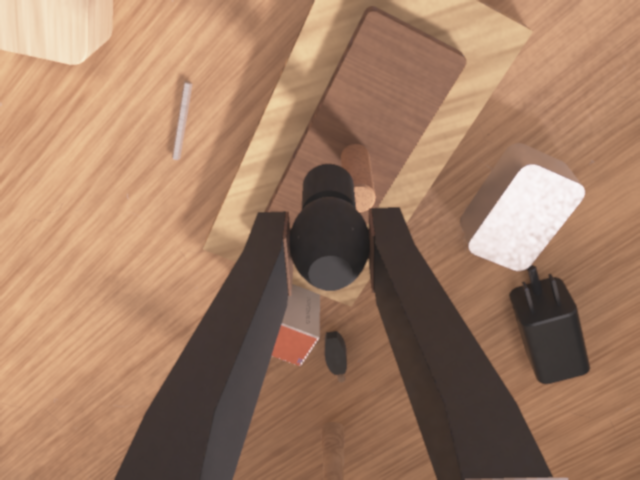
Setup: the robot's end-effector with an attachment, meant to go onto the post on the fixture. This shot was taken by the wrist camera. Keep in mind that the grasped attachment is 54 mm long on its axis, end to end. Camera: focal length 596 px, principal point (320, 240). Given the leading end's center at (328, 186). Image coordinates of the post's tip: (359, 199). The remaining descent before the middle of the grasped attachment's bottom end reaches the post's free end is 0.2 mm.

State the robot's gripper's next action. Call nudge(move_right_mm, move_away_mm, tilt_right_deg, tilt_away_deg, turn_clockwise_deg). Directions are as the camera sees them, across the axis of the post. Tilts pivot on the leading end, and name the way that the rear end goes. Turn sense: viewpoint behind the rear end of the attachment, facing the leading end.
nudge(11.1, 6.1, -1, 0, 0)
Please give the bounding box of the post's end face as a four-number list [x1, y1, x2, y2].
[345, 186, 373, 211]
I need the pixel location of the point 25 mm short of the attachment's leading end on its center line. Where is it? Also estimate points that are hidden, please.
(329, 222)
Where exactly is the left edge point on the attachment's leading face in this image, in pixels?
(302, 188)
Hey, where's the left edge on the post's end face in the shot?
(345, 199)
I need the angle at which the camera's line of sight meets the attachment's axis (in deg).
28
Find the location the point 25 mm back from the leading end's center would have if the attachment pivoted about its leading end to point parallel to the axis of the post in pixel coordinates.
(328, 222)
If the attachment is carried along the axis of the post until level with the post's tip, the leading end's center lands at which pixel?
(328, 186)
